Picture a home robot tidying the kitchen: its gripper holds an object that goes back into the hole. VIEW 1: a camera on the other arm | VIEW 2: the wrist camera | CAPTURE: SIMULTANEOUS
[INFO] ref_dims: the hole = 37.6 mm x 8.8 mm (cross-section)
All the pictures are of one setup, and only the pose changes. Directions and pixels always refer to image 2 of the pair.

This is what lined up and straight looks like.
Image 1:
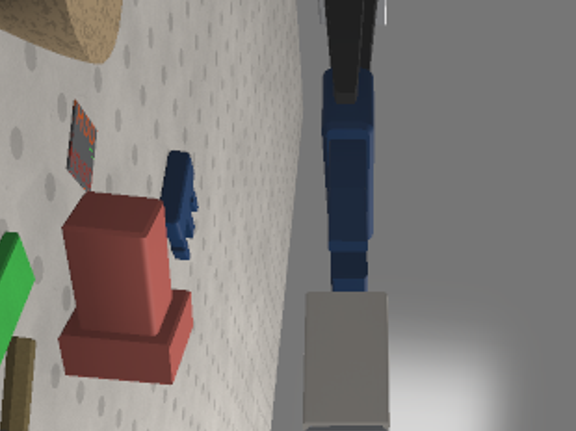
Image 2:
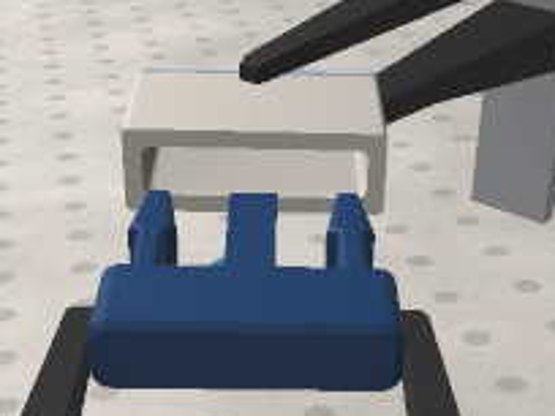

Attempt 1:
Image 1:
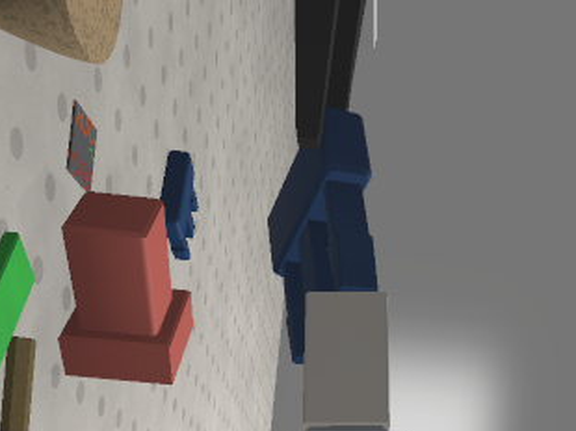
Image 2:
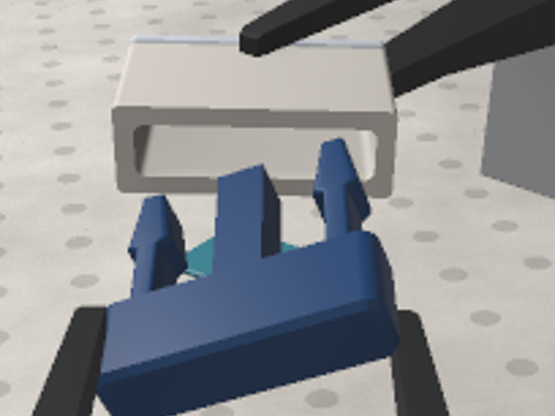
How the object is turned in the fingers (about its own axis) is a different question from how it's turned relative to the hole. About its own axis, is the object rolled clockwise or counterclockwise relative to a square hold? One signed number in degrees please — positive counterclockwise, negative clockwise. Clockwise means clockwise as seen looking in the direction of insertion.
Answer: 22
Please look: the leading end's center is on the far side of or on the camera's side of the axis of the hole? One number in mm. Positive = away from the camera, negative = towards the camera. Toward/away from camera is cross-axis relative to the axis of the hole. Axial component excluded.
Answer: 3.5
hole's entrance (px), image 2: x=255, y=153
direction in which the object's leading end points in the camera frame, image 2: [-0.03, -0.67, 0.74]

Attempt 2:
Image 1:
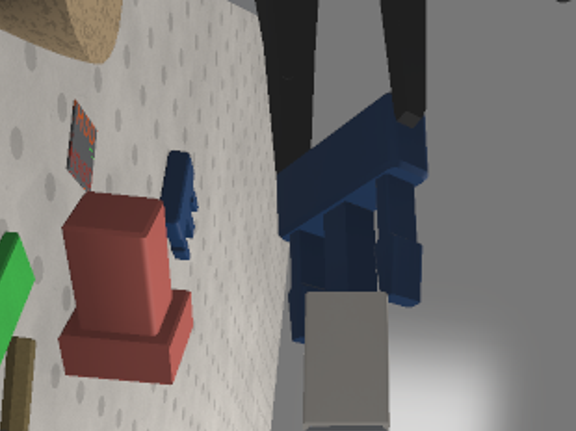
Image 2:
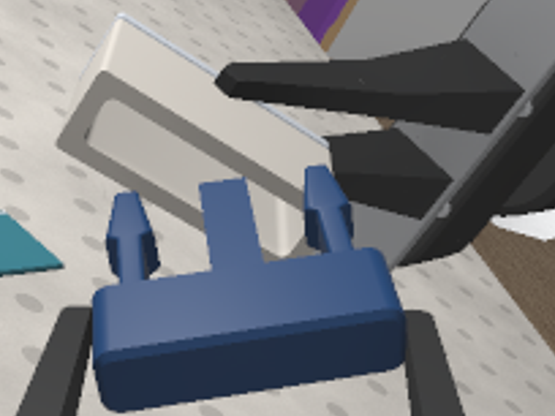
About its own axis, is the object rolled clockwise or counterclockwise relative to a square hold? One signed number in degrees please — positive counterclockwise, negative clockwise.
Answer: 6
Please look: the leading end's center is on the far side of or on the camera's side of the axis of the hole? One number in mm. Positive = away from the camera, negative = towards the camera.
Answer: 1.2
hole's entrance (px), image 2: x=200, y=181
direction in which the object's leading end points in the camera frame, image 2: [-0.16, -0.61, 0.78]

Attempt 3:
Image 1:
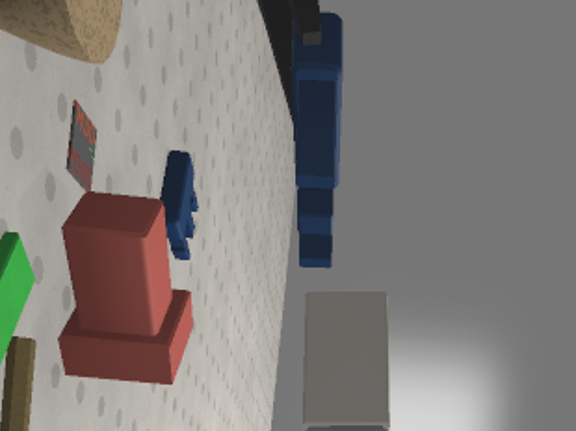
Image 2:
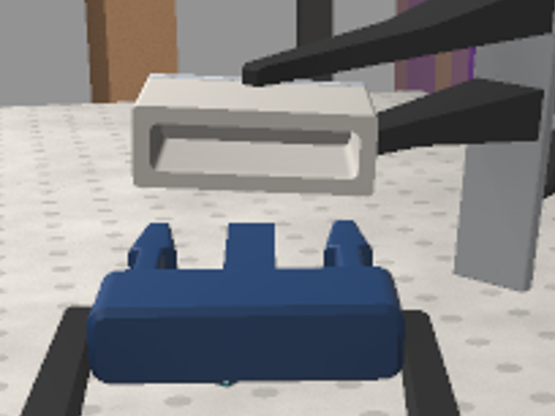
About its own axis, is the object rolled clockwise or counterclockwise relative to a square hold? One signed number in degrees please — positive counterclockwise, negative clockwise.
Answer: 2
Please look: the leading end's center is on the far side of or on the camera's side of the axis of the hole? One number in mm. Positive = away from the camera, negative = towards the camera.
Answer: 7.5
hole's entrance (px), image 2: x=255, y=151
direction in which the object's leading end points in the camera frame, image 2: [-0.04, -0.38, 0.92]

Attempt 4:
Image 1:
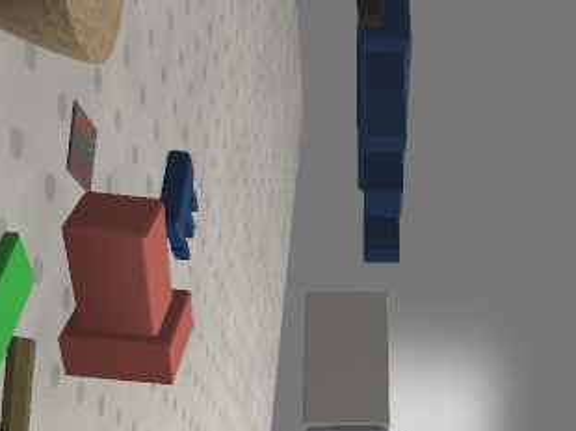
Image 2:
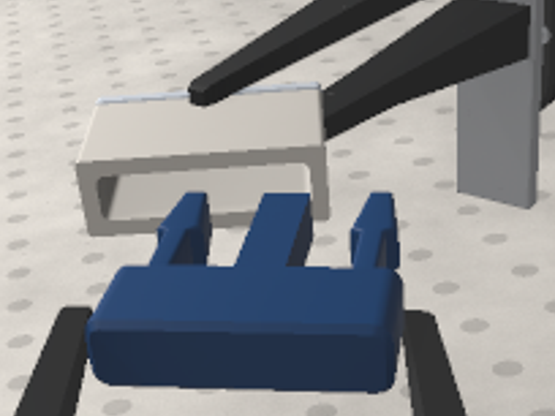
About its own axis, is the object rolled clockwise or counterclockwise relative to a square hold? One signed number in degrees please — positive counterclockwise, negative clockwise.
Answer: 6
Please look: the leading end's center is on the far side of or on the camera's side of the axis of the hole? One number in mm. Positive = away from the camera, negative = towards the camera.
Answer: -9.3
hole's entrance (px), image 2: x=204, y=192
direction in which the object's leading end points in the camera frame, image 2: [0.14, -0.54, 0.83]

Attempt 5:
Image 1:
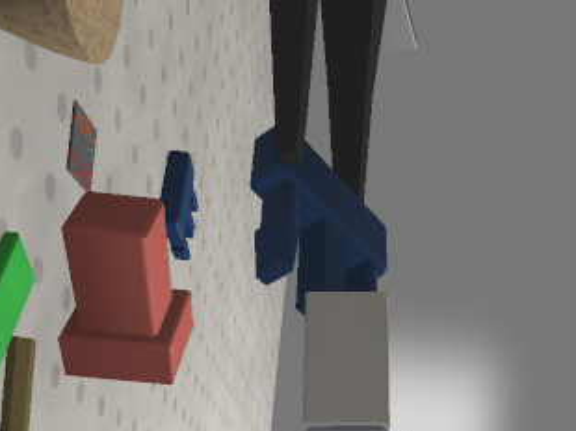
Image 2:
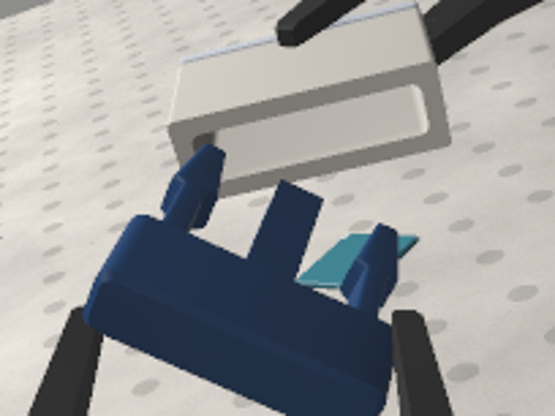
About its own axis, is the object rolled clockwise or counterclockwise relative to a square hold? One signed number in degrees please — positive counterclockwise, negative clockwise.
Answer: -21
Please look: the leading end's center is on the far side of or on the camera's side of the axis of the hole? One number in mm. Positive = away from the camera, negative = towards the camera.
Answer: 7.1
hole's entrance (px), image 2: x=310, y=134
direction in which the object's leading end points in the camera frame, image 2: [0.17, -0.58, 0.80]
